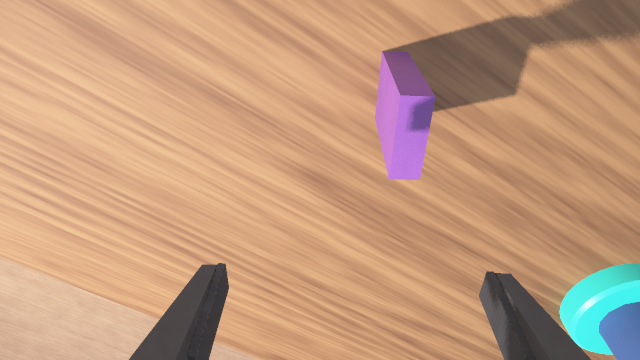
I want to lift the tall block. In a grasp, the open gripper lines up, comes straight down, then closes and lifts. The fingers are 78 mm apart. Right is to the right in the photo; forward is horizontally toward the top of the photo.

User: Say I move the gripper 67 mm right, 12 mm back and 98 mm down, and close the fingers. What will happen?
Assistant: A finger hits the tall block on the way in.

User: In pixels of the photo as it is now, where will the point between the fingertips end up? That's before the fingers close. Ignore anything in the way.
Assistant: [472, 160]

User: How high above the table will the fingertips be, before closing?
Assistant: 51 mm

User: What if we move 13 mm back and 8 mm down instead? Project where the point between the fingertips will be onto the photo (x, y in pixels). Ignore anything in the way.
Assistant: [351, 290]

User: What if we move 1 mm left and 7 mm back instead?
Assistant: [351, 294]

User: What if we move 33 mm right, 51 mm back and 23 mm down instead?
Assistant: [424, 327]
